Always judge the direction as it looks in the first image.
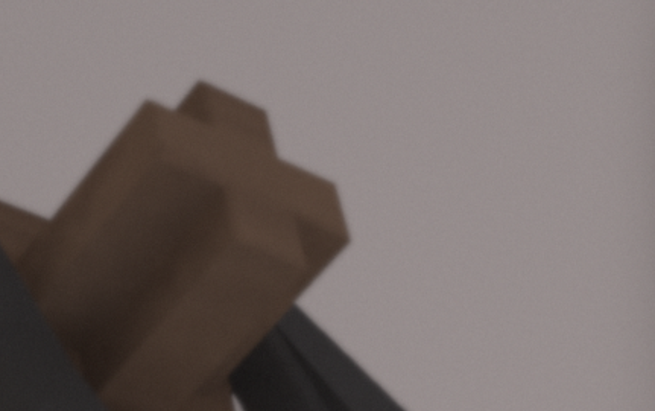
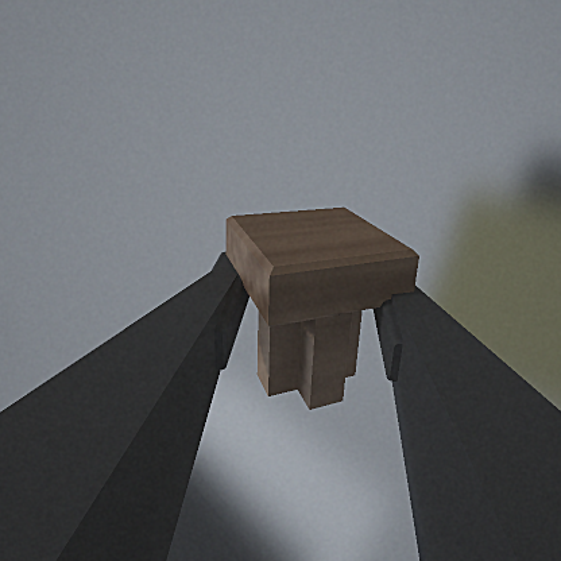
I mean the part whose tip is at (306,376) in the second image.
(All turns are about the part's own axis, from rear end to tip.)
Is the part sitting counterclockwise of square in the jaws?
No

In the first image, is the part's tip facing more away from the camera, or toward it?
Toward

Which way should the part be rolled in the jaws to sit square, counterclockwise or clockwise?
Counterclockwise
